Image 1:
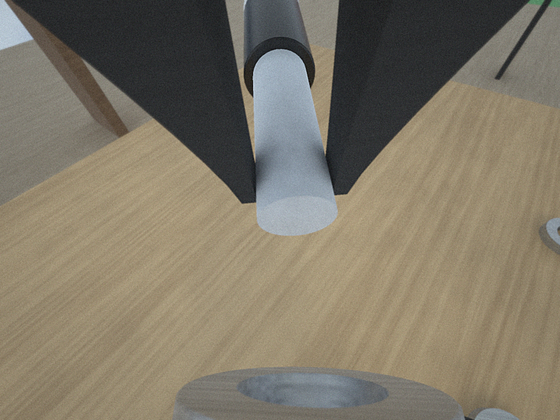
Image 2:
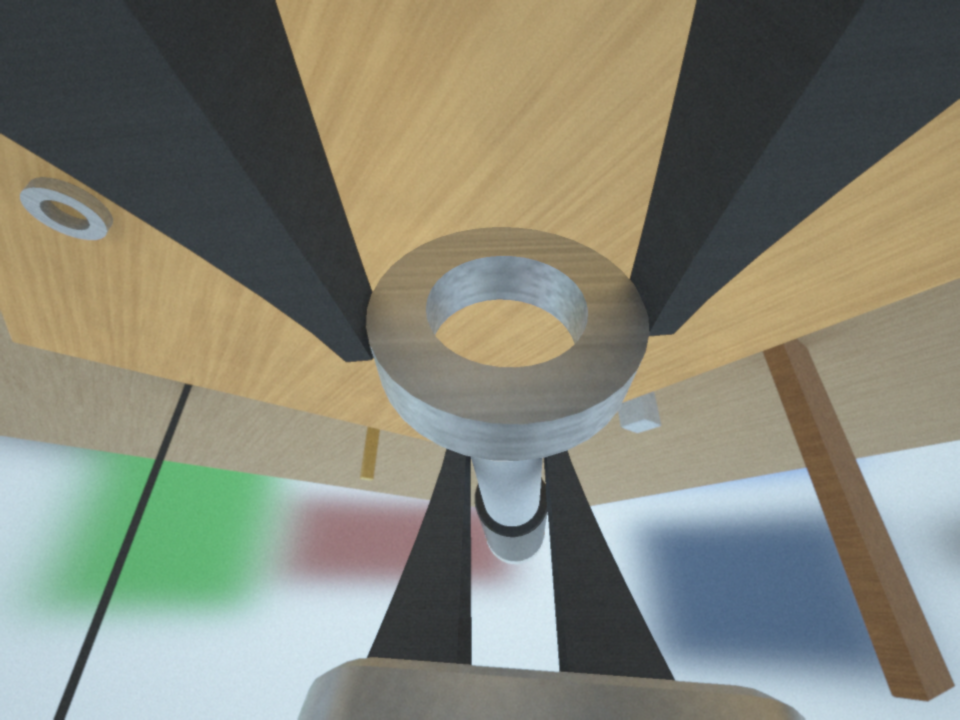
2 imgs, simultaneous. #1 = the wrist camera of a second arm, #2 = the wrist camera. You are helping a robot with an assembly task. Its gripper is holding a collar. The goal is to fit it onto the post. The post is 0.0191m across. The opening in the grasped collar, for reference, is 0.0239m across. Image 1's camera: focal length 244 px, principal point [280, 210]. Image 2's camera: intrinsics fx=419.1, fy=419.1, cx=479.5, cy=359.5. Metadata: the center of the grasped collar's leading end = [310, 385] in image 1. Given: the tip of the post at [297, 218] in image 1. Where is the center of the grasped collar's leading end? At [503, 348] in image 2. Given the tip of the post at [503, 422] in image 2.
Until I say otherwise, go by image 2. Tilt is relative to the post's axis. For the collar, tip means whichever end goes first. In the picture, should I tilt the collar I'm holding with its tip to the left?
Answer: No
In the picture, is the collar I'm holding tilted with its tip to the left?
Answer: Yes
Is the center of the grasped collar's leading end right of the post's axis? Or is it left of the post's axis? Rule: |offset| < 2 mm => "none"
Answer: none
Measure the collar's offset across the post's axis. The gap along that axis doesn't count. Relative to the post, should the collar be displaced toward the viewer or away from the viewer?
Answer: Away from the viewer
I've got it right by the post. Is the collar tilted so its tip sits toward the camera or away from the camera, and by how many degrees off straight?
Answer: Tip toward the camera, 5°
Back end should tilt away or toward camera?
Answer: toward
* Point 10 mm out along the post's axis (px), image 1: [302, 258]
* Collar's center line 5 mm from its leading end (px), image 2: [505, 326]
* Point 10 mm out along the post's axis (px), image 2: [501, 401]
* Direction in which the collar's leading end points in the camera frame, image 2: [0.00, 0.64, 0.77]
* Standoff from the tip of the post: 0.0322 m
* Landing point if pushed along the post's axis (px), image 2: [510, 431]
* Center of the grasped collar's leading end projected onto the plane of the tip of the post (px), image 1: [291, 214]
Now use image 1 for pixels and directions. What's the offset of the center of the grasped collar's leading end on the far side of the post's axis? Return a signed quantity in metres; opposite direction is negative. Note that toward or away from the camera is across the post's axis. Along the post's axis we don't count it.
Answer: -0.0023
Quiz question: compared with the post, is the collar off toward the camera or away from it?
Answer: Toward it
